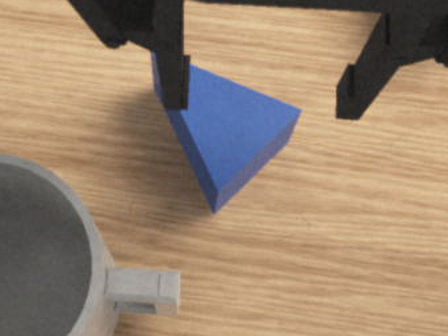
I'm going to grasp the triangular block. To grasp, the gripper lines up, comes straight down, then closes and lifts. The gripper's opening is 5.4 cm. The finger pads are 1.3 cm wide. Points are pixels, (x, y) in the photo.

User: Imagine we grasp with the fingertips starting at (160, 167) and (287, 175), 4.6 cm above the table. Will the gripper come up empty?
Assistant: Yes.
